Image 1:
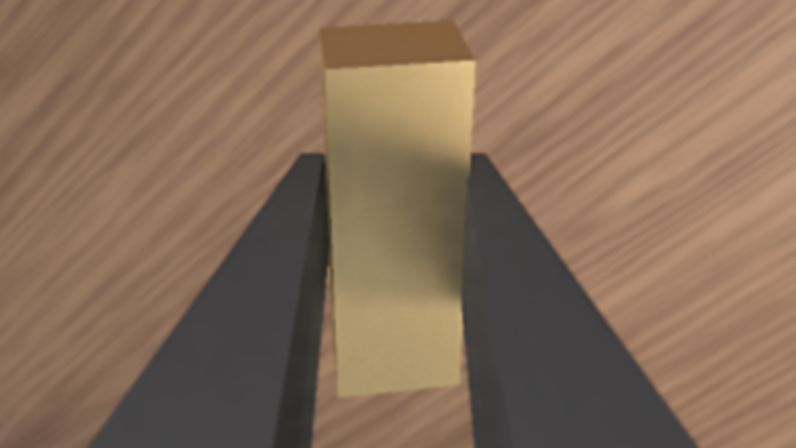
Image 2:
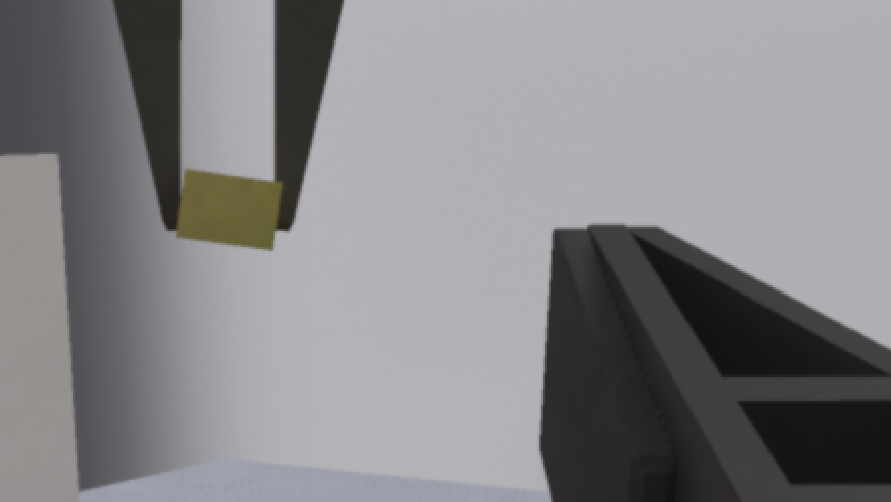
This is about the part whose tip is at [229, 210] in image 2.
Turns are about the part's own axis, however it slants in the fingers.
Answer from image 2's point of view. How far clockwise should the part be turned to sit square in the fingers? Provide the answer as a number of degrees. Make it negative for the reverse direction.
-7.8
